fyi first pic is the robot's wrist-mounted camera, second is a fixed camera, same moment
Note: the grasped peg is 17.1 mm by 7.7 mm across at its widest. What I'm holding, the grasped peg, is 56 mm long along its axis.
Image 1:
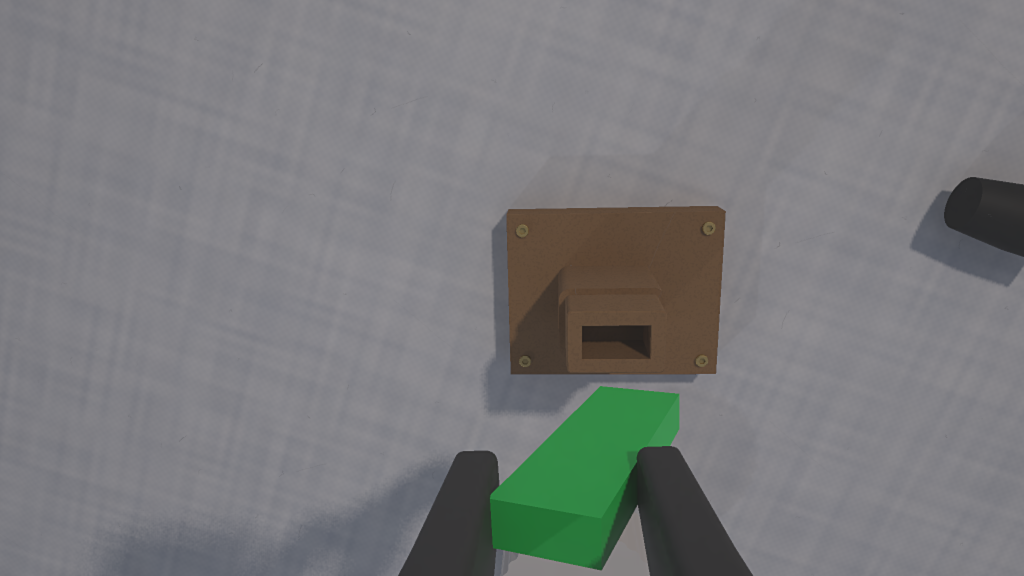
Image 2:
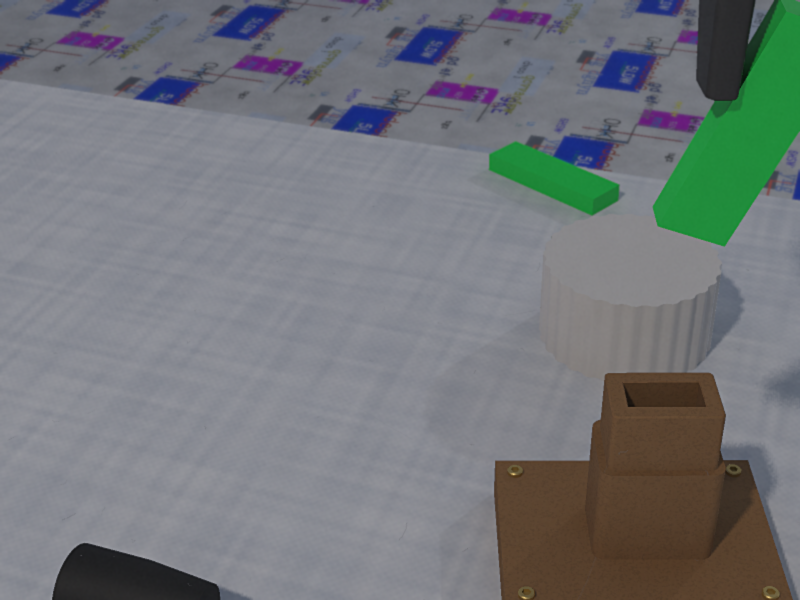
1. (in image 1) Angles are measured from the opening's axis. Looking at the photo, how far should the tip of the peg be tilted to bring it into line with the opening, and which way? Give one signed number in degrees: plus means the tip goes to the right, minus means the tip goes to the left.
-18.4°

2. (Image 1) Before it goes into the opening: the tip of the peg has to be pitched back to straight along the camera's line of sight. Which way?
Toward the lens

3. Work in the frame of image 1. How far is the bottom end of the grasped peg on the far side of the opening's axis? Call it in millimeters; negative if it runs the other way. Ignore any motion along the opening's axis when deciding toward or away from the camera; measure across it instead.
-3.7

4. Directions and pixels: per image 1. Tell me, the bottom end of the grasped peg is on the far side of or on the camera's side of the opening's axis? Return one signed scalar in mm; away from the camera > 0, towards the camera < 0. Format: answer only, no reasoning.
-3.7

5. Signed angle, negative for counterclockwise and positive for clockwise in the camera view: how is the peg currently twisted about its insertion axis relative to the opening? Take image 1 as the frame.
-1.8°

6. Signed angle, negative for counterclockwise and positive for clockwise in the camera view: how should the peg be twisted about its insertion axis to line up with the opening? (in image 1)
1.8°

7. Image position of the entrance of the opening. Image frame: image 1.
(616, 342)

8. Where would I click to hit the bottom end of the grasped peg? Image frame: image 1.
(639, 407)

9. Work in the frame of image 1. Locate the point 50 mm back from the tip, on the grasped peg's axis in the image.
(558, 513)

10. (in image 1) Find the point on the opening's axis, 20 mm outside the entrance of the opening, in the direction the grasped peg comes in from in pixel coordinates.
(623, 369)

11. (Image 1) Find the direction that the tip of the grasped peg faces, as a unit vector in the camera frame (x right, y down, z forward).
[0.41, -0.17, 0.90]

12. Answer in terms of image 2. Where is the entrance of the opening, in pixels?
(664, 393)

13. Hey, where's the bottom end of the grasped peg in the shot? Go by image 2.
(688, 226)

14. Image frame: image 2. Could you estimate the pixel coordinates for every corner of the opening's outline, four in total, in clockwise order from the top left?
(623, 381), (699, 381), (706, 406), (628, 406)

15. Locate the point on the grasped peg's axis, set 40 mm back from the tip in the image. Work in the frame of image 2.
(777, 82)

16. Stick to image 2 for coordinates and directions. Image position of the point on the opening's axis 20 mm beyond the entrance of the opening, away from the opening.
(672, 329)

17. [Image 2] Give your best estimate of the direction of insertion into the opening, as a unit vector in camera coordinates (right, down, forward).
[0.01, 0.83, 0.56]

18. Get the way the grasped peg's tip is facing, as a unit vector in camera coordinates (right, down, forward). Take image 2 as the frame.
[-0.34, 0.73, 0.60]

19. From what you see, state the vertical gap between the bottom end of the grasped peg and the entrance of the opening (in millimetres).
51.4 mm

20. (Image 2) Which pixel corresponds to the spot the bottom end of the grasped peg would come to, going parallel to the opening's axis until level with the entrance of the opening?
(665, 403)

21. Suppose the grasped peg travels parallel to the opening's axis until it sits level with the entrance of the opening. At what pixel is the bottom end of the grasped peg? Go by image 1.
(617, 329)

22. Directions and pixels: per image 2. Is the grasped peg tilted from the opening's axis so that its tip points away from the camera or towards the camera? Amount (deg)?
Away, 0.4°

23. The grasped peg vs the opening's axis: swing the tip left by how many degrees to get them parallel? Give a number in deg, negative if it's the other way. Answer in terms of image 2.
-21.3

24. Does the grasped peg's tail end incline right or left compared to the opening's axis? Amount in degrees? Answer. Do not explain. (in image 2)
Right, 21.3°
